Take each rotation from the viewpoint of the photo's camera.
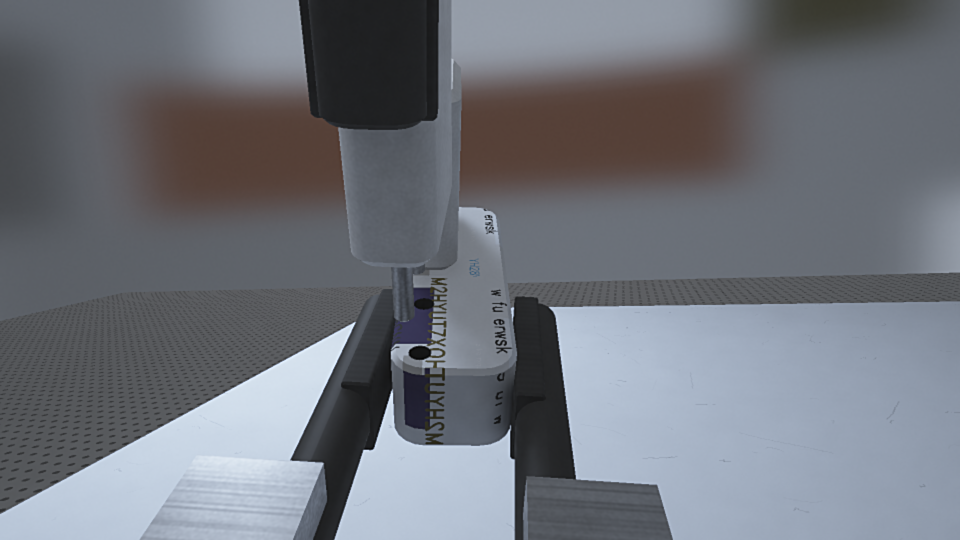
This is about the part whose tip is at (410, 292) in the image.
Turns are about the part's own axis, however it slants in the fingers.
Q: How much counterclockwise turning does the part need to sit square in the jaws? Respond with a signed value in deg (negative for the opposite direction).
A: 4
